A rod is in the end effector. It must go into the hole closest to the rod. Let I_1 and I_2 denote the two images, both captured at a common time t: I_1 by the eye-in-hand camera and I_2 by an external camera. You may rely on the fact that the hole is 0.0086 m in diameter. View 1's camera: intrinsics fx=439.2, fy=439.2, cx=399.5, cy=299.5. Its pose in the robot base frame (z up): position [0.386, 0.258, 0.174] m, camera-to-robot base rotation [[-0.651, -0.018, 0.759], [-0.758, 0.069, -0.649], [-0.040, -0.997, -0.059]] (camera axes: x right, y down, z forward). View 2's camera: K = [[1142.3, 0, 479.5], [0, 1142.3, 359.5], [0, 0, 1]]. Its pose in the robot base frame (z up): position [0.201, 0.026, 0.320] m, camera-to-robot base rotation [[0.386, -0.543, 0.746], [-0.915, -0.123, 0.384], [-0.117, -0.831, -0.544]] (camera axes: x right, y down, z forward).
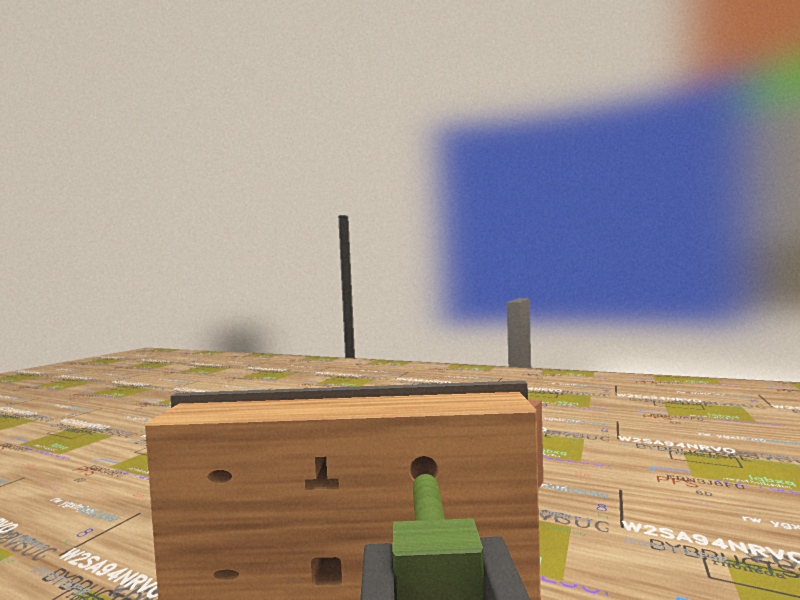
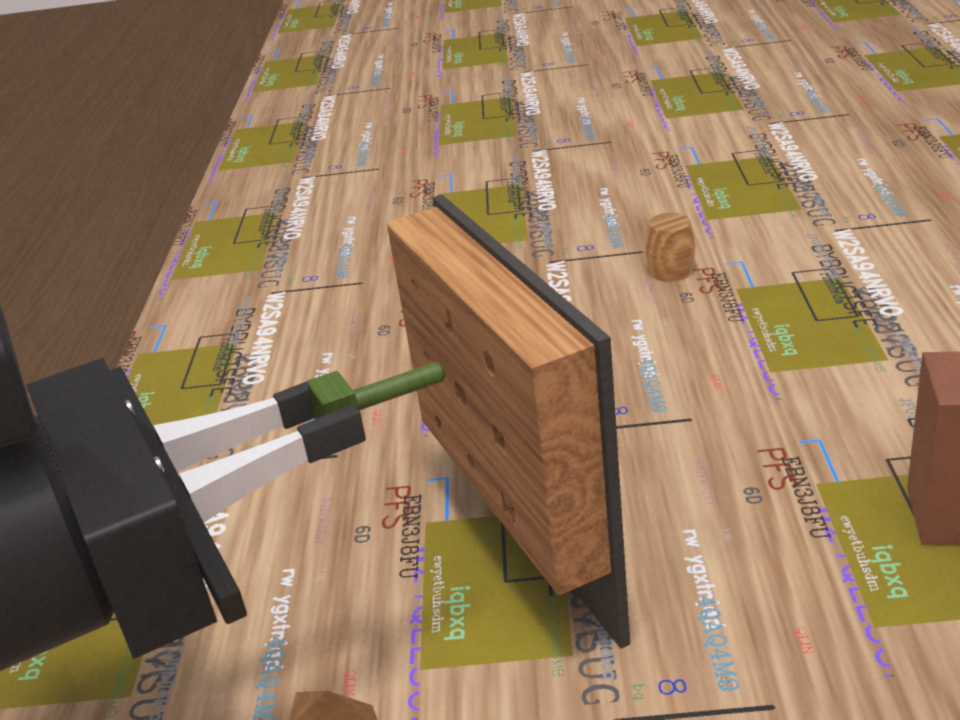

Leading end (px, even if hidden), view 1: (425, 485)
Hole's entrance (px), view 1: (424, 470)
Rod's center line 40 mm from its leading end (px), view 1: (438, 585)
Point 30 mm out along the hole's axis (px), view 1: (428, 525)
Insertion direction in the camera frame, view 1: [0.02, -0.06, 1.00]
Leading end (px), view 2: (441, 370)
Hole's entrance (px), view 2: (488, 363)
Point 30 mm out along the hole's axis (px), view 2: (405, 393)
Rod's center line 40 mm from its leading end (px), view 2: (326, 410)
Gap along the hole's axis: 17 mm
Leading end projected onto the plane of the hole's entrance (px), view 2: (487, 354)
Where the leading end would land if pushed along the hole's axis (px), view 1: (423, 459)
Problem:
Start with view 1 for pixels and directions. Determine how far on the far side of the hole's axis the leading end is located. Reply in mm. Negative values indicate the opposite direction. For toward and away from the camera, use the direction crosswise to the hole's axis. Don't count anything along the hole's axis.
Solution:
-3
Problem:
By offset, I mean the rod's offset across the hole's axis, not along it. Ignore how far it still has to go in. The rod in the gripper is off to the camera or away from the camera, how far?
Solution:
To the camera, 3 mm.
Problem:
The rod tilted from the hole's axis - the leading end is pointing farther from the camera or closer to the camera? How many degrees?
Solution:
Farther, 2°
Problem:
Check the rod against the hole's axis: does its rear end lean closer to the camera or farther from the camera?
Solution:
Closer
